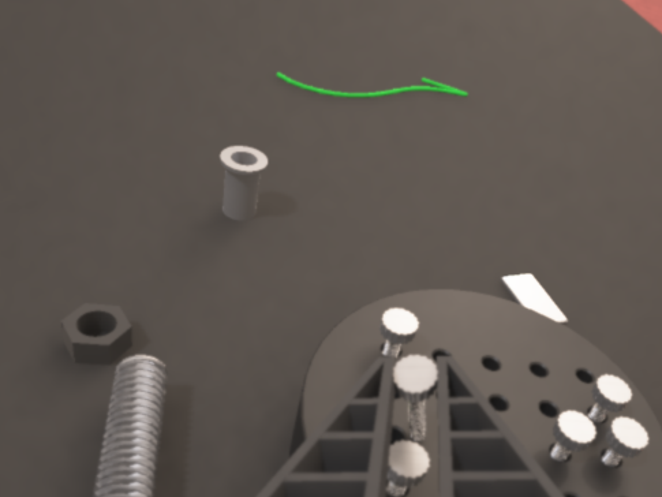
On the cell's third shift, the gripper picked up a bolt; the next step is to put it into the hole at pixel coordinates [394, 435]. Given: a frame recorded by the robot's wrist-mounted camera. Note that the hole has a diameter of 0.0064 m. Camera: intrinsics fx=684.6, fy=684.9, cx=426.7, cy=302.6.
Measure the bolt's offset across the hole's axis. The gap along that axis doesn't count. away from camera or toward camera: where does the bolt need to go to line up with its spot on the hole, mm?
toward camera, 3 mm

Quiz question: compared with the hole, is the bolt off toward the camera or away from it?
Away from it

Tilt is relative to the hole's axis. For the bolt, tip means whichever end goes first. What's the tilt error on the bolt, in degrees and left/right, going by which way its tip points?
12° right

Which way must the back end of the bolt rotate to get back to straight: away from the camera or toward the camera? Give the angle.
Away from the camera, 14°

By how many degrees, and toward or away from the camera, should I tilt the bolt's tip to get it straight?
14 degrees, toward the camera.

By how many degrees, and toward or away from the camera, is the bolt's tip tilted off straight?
14 degrees, away from the camera.

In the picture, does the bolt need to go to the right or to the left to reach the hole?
It needs to go to the left.

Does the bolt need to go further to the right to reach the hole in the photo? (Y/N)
N

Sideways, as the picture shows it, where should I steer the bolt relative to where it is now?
Further left
